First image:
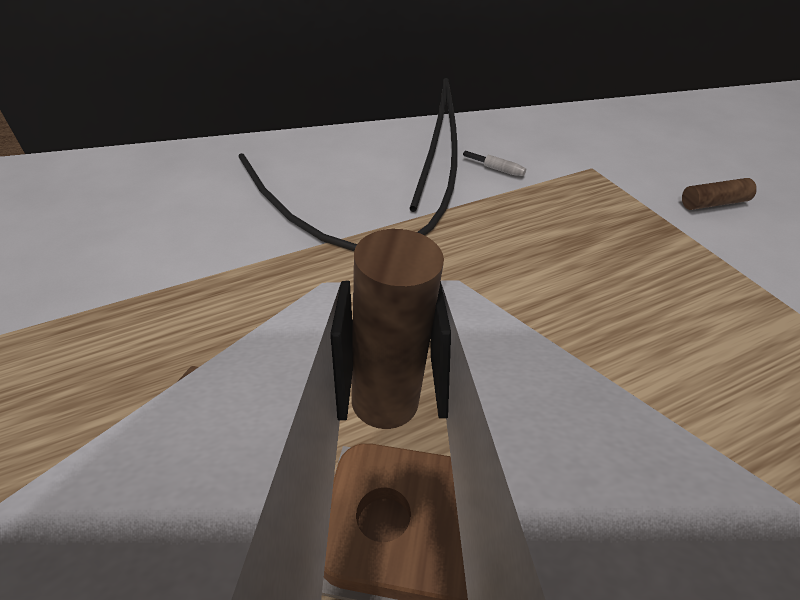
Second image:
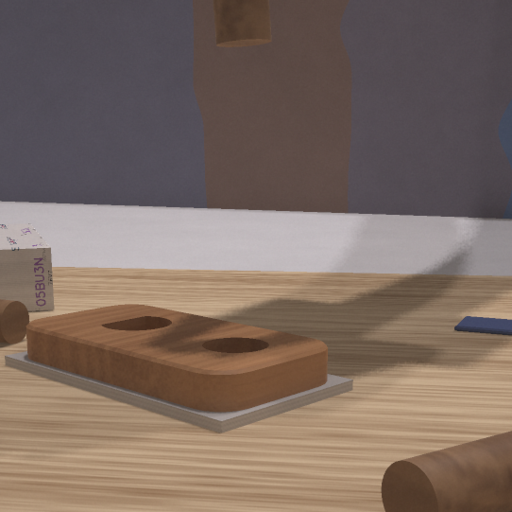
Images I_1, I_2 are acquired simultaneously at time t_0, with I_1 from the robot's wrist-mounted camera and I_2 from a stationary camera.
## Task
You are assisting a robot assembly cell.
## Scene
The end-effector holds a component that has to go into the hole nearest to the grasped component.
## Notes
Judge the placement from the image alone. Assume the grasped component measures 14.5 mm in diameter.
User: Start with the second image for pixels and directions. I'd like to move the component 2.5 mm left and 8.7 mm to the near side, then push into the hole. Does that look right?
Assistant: No. Tilt the component's top 4° right and 2° to the near side, pivoting on its lower end. Then make that move, and push it straight in.
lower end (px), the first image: x=385, y=399
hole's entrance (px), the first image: x=383, y=513
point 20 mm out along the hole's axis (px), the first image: x=381, y=486
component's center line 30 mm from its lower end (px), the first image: x=394, y=298
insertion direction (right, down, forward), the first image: [0.01, 0.71, 0.70]
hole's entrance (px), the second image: x=235, y=344
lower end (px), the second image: x=243, y=43
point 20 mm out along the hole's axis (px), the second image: x=235, y=271
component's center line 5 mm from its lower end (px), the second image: x=242, y=22
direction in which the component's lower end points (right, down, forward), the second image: [0.08, 0.97, 0.22]
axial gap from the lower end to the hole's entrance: 78.2 mm
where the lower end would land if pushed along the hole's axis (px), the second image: x=244, y=337
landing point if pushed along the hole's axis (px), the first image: x=391, y=540
